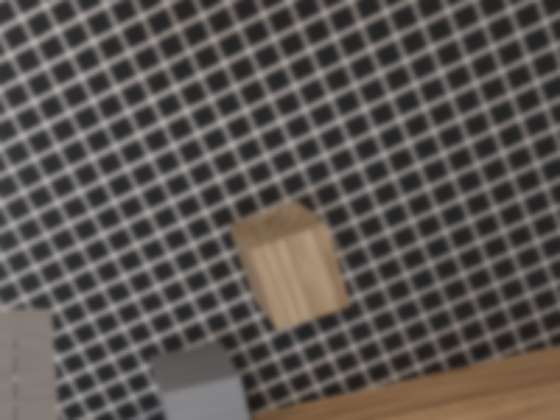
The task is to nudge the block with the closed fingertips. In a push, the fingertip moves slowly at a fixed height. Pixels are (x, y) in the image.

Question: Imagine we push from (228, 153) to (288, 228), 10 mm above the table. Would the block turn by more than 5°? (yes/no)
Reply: yes
